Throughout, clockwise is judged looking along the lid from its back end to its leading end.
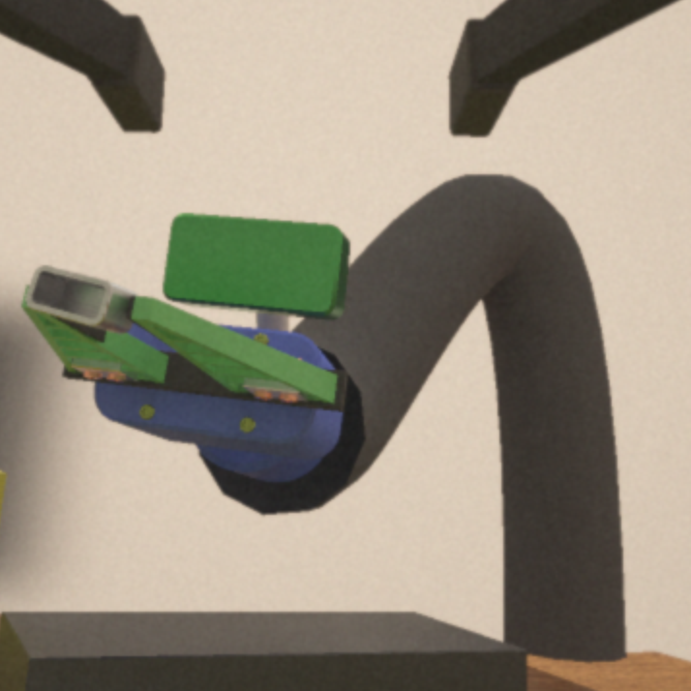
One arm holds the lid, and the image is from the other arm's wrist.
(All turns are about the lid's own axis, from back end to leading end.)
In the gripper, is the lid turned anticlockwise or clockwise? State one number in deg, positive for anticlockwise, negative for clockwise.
8.7
